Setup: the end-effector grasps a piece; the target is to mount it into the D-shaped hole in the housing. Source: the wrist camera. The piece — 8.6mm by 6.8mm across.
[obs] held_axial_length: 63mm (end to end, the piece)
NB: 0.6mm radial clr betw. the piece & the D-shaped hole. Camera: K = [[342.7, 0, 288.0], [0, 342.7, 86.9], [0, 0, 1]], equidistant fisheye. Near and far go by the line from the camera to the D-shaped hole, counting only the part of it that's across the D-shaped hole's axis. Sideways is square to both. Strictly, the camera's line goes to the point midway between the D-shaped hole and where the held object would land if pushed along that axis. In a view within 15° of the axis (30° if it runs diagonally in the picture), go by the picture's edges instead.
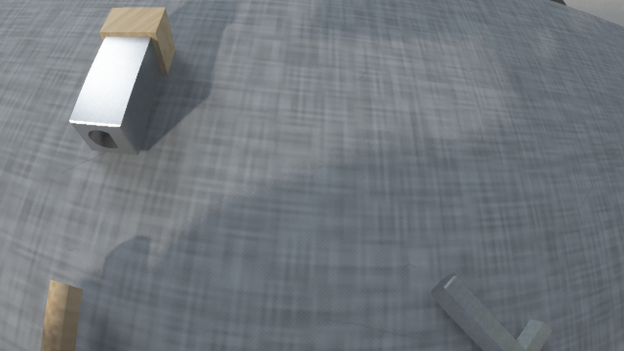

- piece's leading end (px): (67, 284)
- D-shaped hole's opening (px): (104, 139)
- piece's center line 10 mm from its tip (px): (61, 324)
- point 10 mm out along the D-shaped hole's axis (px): (94, 172)
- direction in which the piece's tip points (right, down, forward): [0.00, -0.77, 0.63]

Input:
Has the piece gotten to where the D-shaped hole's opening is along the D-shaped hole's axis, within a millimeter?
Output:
no
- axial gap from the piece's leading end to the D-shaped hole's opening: 41 mm
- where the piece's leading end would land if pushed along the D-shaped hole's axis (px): (102, 138)

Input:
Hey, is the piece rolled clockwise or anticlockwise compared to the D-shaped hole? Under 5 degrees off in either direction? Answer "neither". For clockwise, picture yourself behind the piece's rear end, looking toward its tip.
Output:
neither

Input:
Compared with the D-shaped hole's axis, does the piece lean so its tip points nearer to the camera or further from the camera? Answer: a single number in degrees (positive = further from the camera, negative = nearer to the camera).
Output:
1

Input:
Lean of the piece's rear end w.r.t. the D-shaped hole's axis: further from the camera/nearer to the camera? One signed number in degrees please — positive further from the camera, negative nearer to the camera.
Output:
-1
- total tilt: 1 degree
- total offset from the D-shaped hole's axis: 1 mm
